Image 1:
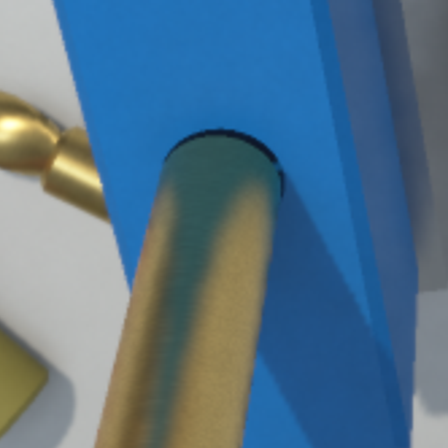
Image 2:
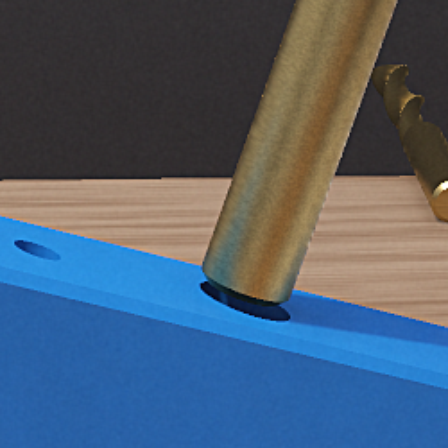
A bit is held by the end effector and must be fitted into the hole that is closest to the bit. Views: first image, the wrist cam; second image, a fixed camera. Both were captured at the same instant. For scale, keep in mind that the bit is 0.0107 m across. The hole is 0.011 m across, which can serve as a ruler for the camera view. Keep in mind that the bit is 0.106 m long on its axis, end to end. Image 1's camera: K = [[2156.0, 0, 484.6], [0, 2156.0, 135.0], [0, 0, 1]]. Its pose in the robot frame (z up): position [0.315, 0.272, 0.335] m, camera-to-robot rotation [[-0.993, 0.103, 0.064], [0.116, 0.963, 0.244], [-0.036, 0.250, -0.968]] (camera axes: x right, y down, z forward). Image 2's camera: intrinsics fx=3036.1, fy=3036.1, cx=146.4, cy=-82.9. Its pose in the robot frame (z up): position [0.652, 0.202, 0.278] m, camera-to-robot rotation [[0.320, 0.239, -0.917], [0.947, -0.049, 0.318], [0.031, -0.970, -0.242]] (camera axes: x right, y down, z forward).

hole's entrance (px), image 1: [223, 180]
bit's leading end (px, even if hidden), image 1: [221, 180]
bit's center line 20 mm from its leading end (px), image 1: [194, 319]
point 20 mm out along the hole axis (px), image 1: [198, 320]
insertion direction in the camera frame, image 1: [0.00, -0.54, 0.84]
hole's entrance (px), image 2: [245, 301]
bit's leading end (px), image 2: [242, 291]
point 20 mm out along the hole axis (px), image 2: [304, 138]
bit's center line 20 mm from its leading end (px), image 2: [300, 127]
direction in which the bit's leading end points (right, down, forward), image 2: [-0.33, 0.94, 0.14]
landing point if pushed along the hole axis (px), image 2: [239, 299]
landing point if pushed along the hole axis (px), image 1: [222, 174]

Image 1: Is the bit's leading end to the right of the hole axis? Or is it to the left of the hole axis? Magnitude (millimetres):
0 mm

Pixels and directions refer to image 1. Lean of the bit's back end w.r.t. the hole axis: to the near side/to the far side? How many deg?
0°

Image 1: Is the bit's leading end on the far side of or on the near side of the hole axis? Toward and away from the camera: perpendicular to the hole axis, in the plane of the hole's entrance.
near side

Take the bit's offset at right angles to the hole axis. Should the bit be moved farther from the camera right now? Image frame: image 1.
Yes
